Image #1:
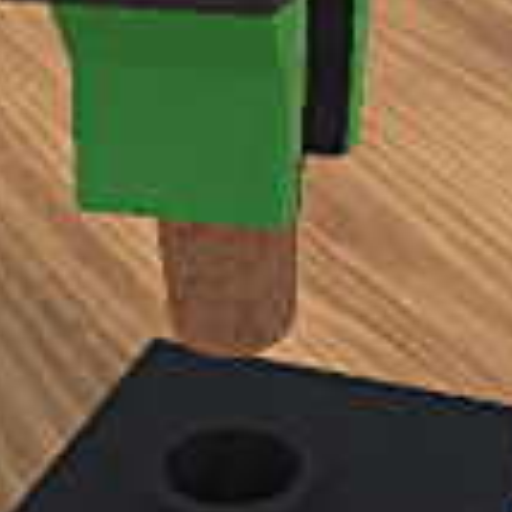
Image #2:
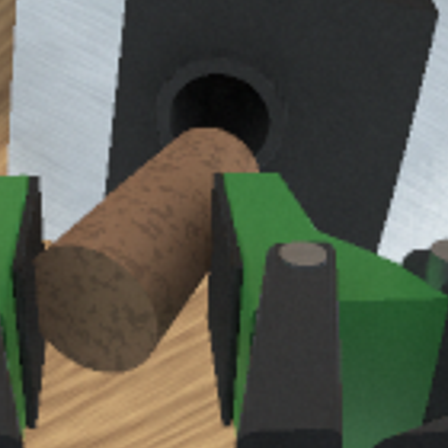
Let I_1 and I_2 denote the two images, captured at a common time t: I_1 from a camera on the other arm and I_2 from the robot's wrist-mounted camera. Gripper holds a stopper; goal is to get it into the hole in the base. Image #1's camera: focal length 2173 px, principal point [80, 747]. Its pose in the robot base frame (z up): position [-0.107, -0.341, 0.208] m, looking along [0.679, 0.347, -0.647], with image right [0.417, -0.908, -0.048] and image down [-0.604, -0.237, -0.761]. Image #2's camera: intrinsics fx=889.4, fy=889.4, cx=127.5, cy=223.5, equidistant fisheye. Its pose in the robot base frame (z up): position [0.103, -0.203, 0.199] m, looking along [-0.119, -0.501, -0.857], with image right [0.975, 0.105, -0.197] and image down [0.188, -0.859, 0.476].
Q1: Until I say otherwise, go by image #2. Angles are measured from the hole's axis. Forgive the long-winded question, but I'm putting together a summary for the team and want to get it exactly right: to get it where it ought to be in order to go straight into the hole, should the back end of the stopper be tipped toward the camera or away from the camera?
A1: Toward

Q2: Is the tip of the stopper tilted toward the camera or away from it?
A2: toward
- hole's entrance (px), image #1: [231, 466]
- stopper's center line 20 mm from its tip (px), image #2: [154, 239]

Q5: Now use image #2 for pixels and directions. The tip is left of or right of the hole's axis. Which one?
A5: right

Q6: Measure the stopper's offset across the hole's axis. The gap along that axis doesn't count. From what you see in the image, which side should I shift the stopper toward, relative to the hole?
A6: The left

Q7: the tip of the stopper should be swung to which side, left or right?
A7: left
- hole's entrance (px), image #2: [219, 121]
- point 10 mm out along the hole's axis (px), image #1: [230, 392]
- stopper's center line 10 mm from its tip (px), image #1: [228, 244]
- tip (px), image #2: [212, 174]
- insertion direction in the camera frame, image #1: [0.05, 0.76, 0.65]
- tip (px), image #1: [233, 312]
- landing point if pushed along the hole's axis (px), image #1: [233, 460]
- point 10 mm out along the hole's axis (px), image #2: [212, 145]
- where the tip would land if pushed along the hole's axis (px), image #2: [226, 122]
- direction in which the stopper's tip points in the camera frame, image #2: [0.44, -0.45, 0.77]
